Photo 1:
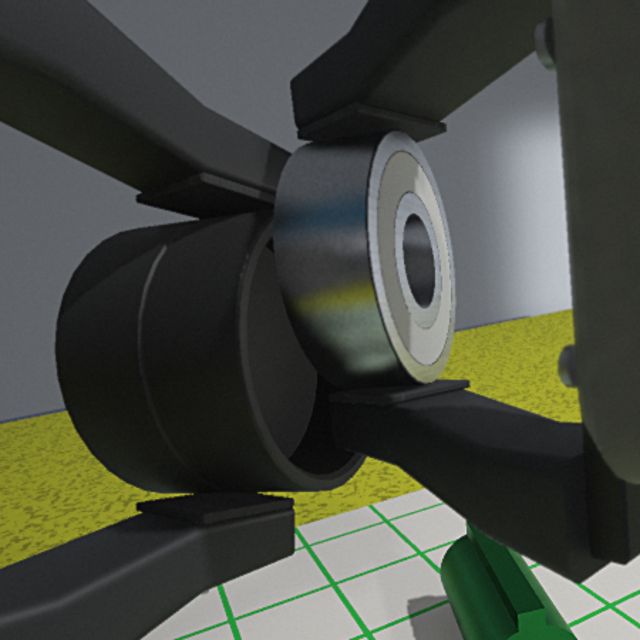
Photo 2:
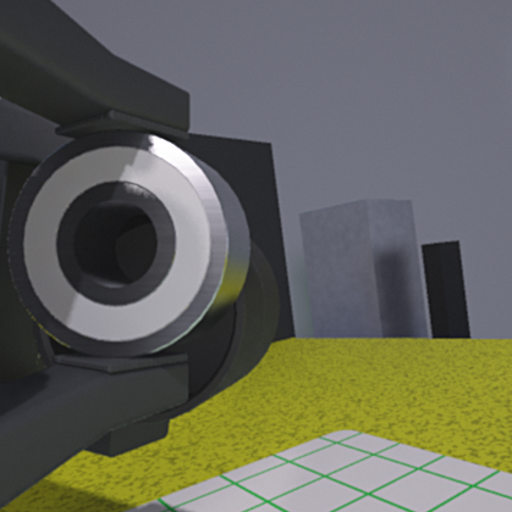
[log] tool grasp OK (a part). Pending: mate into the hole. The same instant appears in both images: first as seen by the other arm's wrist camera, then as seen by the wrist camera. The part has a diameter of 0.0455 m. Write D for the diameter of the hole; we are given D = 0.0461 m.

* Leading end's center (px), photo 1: (342, 270)
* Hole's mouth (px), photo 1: (328, 350)
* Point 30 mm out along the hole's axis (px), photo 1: (483, 338)
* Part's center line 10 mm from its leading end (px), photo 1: (391, 264)
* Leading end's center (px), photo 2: (151, 248)
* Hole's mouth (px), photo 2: (135, 312)
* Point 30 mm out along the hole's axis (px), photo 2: (48, 323)
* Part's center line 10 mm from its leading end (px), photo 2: (129, 245)
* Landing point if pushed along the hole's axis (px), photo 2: (156, 248)
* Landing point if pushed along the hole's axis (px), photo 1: (331, 271)

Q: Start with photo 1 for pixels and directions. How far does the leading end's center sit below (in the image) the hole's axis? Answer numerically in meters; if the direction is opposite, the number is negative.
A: -0.015

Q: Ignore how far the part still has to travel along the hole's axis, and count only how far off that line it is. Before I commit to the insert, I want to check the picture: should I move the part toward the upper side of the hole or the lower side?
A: Move it toward the lower side in the picture.

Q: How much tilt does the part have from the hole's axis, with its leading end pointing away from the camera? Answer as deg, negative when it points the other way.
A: -1

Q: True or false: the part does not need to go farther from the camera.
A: True

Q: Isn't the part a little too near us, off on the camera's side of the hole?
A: No
